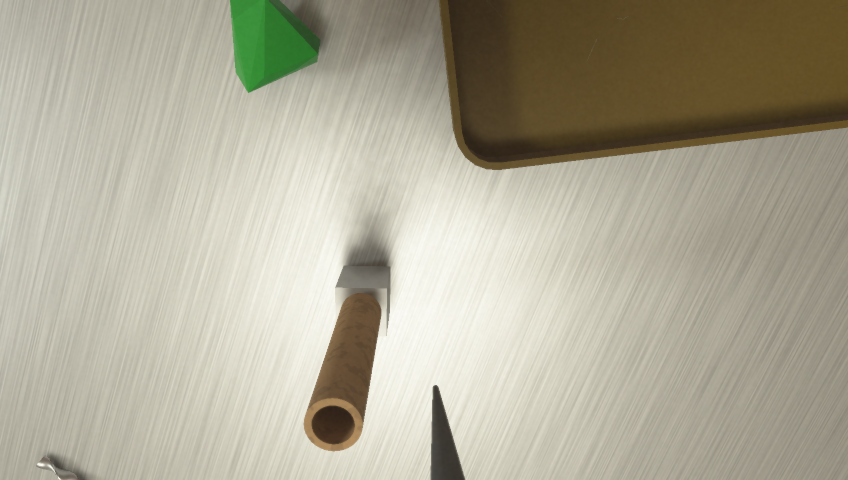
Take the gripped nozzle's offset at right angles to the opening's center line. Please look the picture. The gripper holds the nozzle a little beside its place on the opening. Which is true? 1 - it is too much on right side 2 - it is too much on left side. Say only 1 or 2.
1

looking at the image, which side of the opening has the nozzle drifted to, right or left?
right

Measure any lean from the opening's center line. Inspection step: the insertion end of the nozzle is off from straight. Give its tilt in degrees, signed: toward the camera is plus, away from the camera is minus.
-4°

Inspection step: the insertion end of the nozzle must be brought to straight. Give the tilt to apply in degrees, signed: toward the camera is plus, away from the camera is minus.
4°

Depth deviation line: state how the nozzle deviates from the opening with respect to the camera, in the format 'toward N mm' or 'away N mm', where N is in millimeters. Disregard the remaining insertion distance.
toward 12.6 mm

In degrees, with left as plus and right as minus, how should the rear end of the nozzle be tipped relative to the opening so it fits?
+2°
